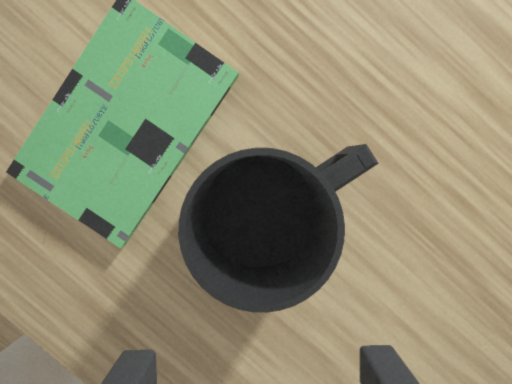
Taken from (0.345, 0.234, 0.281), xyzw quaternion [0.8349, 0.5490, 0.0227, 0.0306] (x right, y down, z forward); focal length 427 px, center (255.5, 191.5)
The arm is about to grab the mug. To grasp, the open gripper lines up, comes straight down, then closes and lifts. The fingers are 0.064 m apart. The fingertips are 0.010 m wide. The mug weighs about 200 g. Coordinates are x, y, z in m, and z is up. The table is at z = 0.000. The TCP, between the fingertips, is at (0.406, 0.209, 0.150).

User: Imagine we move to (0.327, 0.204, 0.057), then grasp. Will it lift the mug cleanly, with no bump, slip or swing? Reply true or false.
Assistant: false

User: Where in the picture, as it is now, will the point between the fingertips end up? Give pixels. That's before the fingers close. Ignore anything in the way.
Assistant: (187, 149)

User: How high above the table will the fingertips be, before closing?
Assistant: 0.057 m
